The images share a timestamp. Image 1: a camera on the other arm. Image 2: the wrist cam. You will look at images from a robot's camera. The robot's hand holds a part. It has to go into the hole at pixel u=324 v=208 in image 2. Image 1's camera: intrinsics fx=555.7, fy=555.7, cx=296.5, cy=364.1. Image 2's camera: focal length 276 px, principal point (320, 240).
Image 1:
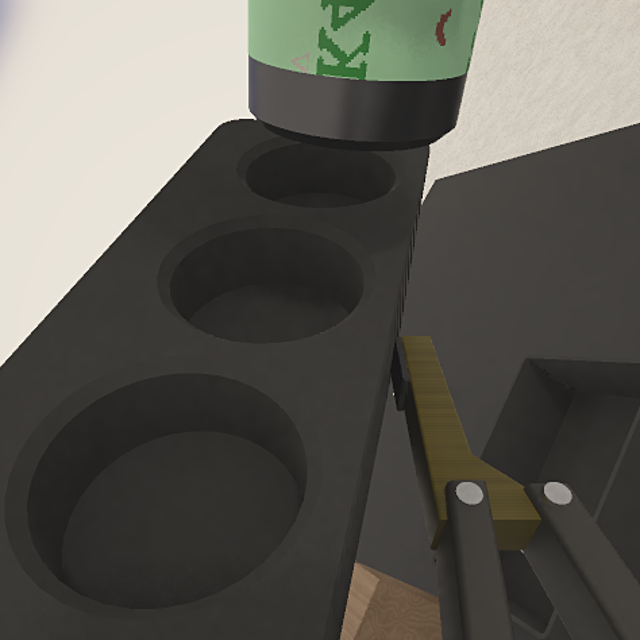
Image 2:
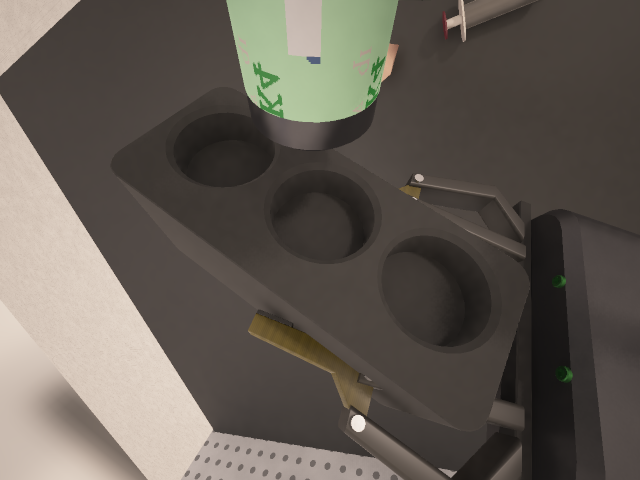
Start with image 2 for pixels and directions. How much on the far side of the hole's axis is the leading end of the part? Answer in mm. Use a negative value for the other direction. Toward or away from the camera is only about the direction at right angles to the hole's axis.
17.4

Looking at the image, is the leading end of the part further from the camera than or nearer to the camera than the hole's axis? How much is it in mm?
17.4 mm further

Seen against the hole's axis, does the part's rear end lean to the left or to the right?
Left

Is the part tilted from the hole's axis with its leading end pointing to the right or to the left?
Right

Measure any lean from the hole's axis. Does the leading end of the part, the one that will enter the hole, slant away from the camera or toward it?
toward

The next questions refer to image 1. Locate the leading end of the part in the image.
(350, 123)

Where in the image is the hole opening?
(266, 270)

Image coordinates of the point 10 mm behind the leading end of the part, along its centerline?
(357, 58)

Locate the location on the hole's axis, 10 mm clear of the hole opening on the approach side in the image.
(264, 222)

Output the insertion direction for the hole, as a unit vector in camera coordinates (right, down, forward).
[0.01, 0.71, 0.70]

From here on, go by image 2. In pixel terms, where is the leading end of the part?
(312, 114)

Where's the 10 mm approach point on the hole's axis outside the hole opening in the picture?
(328, 191)

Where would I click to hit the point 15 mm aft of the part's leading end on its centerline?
(312, 60)

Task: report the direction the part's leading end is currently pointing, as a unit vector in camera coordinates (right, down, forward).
[-0.02, 0.52, 0.85]

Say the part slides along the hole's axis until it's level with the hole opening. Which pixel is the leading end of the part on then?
(307, 165)

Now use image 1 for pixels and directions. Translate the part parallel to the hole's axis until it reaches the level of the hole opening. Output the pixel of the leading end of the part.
(343, 234)

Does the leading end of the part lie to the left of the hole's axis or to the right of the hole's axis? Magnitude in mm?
14.9 mm right

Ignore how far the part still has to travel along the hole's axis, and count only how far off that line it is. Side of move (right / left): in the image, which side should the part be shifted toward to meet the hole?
Left

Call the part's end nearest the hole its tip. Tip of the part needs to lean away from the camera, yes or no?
Yes
